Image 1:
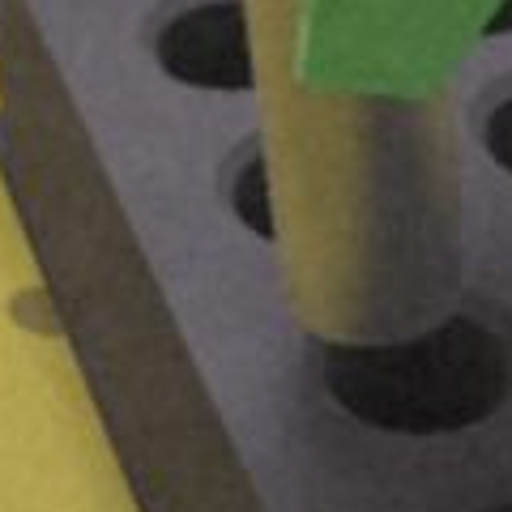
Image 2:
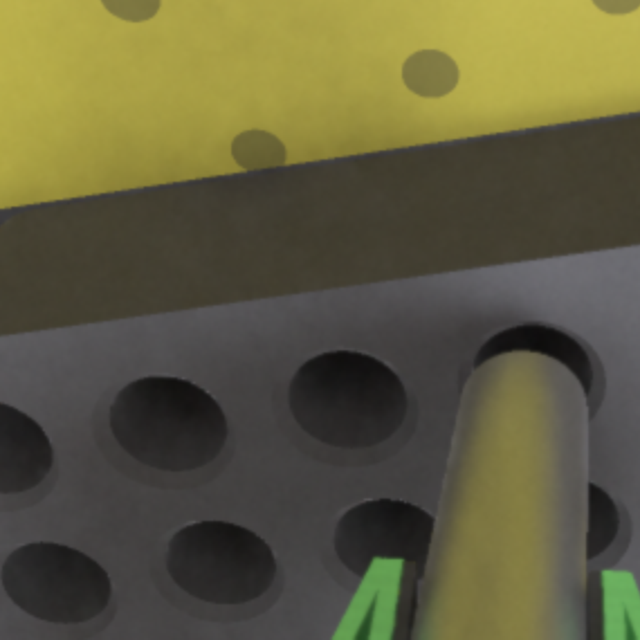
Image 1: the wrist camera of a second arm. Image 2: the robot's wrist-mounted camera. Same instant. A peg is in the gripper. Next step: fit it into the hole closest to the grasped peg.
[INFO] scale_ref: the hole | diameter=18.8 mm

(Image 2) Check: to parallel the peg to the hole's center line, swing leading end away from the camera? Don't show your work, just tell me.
No
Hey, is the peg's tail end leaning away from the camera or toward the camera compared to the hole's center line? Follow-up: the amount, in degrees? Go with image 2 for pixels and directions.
Toward, 4.6 degrees
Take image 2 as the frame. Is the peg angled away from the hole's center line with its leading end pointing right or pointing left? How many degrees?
Right, 2.1 degrees
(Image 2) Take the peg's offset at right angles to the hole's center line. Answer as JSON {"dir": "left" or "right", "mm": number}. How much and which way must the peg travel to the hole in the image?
{"dir": "right", "mm": 1}
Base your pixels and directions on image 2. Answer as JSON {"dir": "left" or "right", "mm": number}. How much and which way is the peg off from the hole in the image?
{"dir": "left", "mm": 1}
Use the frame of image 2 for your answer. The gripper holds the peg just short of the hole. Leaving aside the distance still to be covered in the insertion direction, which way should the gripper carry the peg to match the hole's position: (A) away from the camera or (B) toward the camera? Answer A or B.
A
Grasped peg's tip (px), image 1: [373, 280]
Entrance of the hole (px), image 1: [418, 354]
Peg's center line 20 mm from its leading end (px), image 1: [358, 126]
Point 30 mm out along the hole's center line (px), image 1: [421, 118]
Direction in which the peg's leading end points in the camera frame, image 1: [0.18, 0.76, 0.62]
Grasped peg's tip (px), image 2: [523, 407]
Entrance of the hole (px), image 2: [531, 384]
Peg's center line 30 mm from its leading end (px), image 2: [507, 561]
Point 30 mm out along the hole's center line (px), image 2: [527, 533]
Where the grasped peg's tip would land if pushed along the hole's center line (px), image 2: [525, 358]
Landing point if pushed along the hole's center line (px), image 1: [373, 365]
